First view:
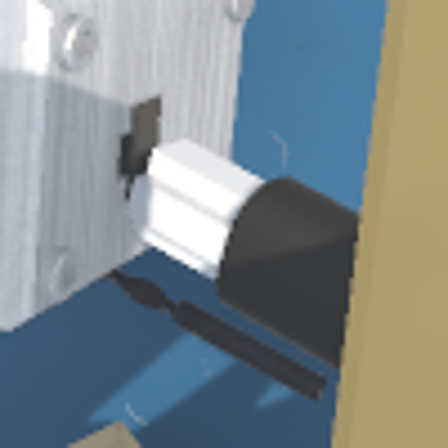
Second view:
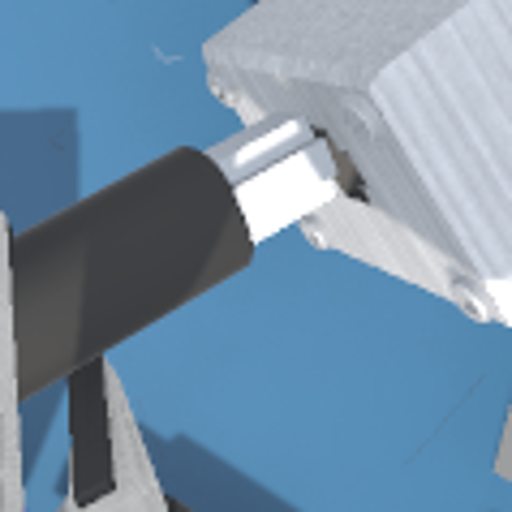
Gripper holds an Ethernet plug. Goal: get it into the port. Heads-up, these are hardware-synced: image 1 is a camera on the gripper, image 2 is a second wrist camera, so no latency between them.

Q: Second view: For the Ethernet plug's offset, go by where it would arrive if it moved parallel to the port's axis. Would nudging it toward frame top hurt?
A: Yes
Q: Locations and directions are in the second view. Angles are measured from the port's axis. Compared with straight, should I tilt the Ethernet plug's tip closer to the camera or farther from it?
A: Closer to the camera.
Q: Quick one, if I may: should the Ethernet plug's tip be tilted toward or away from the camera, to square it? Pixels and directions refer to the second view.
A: Toward
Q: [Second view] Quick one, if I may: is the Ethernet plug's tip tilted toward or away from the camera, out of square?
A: Away
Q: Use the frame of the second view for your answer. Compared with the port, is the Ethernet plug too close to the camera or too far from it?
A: Too close
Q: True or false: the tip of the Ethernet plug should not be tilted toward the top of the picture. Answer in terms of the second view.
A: False
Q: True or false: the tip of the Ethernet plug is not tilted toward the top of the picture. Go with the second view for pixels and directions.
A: True
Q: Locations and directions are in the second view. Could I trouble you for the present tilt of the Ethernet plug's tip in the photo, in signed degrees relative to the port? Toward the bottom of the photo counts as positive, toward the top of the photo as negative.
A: +7.1°
